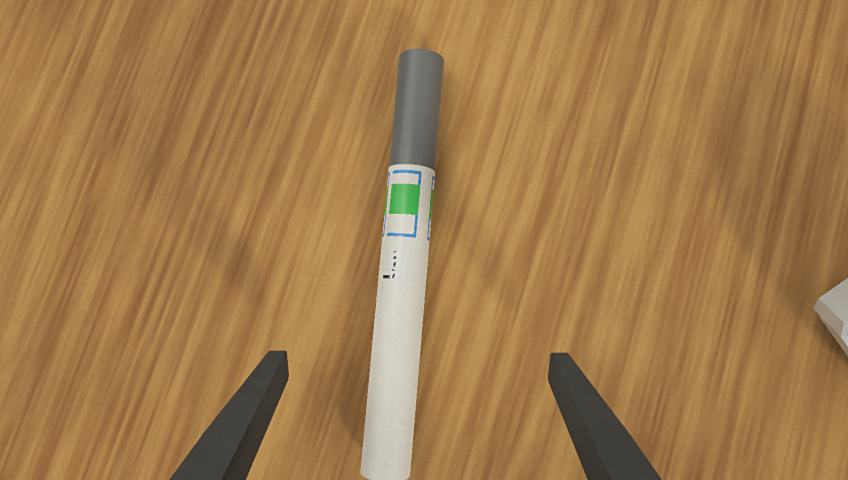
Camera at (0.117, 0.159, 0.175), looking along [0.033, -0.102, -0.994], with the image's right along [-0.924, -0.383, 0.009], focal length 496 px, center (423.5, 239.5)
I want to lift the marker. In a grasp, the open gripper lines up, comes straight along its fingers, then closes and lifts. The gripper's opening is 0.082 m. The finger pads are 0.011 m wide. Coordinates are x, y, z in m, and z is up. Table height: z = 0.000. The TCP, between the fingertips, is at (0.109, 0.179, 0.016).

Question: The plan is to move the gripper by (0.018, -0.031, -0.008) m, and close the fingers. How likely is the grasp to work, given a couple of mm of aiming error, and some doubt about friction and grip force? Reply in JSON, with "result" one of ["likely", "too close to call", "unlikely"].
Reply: {"result": "likely"}
